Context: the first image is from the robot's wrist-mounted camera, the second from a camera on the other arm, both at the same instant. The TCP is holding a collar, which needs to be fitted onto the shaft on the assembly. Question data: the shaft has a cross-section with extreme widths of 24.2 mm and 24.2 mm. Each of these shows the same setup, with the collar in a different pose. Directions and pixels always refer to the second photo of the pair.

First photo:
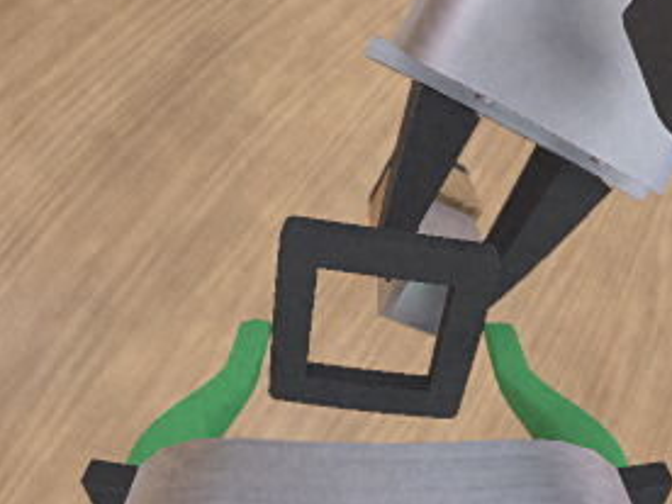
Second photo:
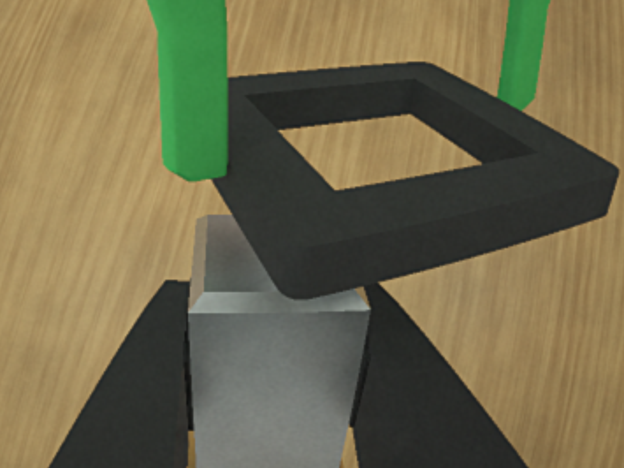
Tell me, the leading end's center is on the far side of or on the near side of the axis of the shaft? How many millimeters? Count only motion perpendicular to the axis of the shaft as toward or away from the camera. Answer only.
8.3 mm to the far side

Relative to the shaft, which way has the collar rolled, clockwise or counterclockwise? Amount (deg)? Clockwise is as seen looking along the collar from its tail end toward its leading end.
17 deg counterclockwise

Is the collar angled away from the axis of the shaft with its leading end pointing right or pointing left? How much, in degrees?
0 deg

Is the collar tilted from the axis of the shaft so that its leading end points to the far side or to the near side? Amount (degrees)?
1 deg to the far side

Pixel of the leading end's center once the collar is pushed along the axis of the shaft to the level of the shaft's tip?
[371, 228]

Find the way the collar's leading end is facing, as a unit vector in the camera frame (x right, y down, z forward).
[0.00, 0.91, 0.42]

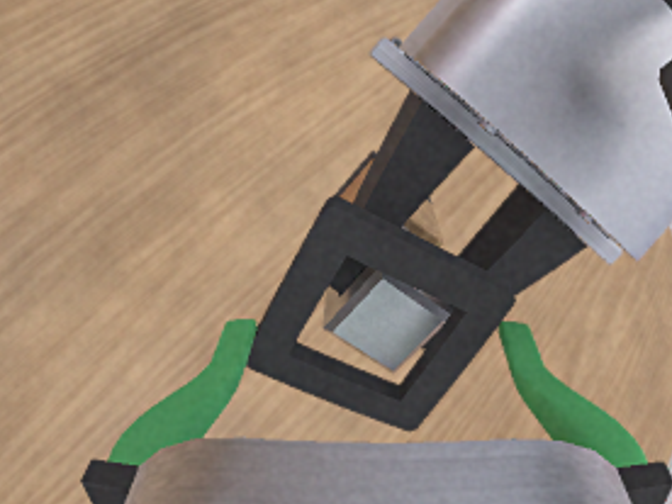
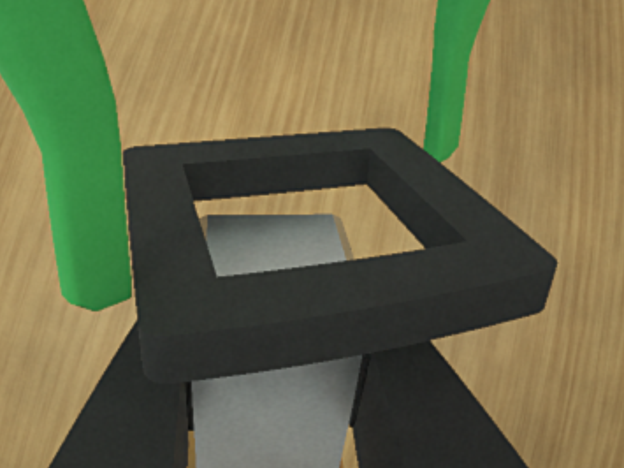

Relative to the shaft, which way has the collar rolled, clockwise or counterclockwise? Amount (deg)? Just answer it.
11 deg counterclockwise

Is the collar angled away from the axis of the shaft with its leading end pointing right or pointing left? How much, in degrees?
1 deg right

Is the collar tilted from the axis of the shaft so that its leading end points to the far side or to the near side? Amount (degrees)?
2 deg to the near side

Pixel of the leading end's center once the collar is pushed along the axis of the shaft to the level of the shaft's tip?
[307, 251]

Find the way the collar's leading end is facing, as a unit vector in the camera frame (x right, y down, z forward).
[0.01, 0.93, 0.36]

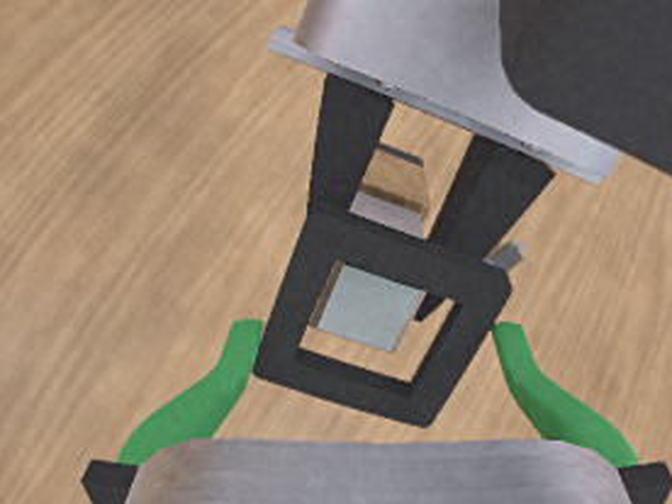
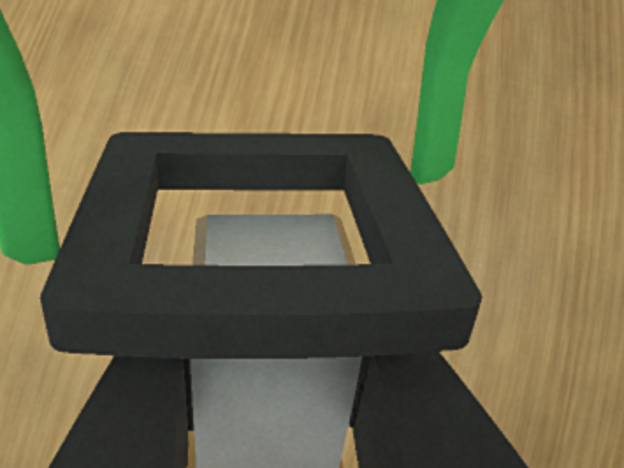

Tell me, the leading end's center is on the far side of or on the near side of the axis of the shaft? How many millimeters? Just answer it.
1.3 mm to the far side

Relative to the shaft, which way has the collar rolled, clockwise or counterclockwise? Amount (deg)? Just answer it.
0 deg

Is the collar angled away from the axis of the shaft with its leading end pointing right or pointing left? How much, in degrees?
1 deg left

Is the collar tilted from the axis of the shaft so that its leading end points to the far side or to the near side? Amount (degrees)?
0 deg

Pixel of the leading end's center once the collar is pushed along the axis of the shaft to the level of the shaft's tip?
[255, 243]

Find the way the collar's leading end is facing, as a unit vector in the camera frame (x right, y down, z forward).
[-0.01, 0.92, 0.40]
